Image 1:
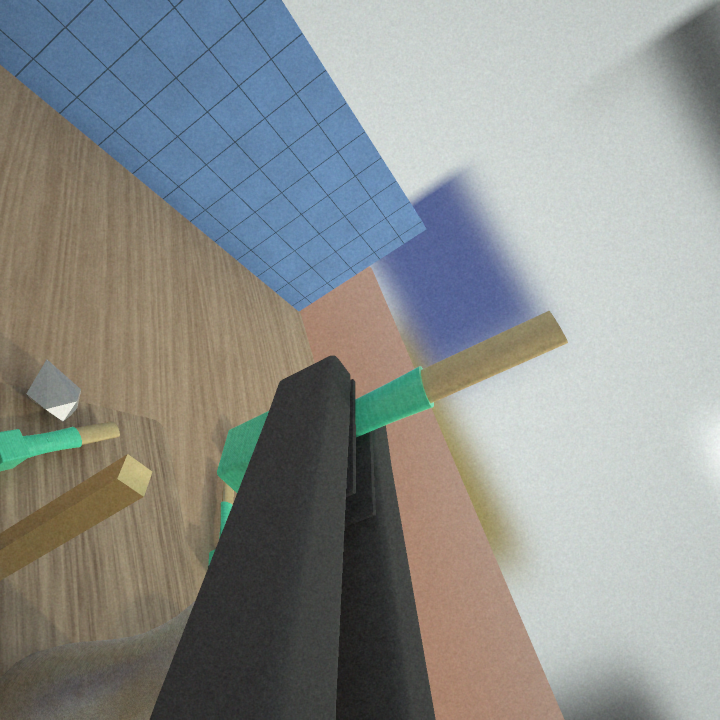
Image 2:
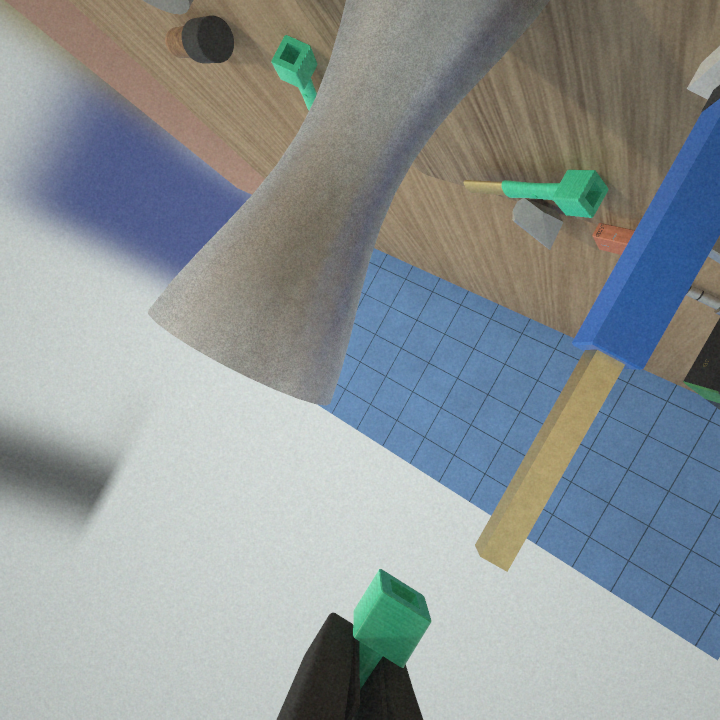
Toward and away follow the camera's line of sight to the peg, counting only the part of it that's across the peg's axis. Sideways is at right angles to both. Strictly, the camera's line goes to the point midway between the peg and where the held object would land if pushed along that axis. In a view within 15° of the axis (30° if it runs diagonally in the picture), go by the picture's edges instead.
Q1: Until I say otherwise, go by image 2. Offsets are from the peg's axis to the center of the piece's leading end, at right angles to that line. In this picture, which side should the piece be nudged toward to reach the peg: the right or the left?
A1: It should be nudged toward the right.
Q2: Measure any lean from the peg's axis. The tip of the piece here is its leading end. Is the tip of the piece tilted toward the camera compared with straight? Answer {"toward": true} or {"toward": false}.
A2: {"toward": false}
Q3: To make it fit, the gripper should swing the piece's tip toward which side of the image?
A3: Left
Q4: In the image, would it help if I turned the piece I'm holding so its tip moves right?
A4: No
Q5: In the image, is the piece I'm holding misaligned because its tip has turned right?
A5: Yes
